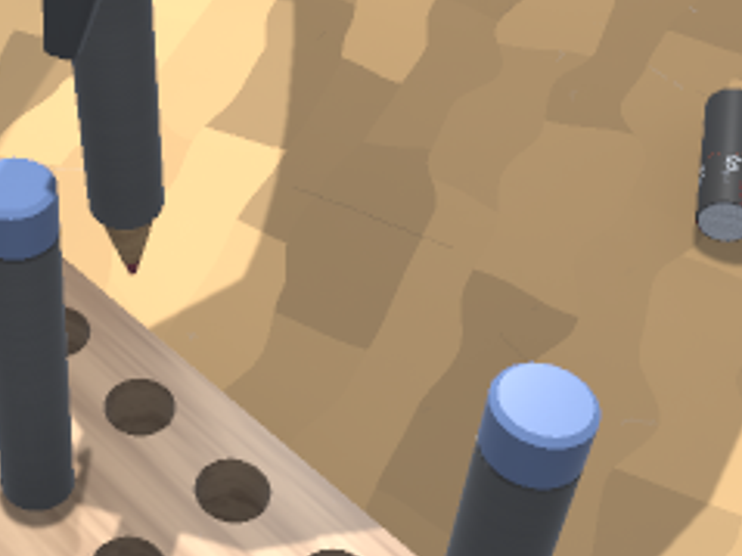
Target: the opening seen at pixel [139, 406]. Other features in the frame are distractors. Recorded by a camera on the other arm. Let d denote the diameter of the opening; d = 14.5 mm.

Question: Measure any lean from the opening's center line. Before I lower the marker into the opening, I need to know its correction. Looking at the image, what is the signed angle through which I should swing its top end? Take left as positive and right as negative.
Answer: -3°
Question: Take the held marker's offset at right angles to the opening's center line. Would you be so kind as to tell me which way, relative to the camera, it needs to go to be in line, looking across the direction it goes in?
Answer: Toward the camera
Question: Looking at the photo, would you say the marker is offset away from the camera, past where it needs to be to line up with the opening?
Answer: Yes
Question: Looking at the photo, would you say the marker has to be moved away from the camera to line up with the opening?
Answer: No
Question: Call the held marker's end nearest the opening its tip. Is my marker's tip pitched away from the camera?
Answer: Yes.
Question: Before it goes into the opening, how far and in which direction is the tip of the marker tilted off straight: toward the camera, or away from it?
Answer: 3° away from the camera
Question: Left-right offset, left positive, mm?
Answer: 1.3 mm
